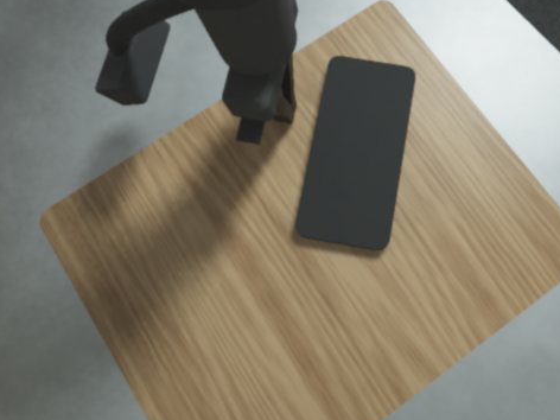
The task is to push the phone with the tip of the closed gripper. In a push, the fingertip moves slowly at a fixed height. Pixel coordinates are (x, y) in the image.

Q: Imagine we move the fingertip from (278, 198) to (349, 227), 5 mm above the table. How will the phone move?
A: It slides, and turns counterclockwise by about 30° (seen from above).
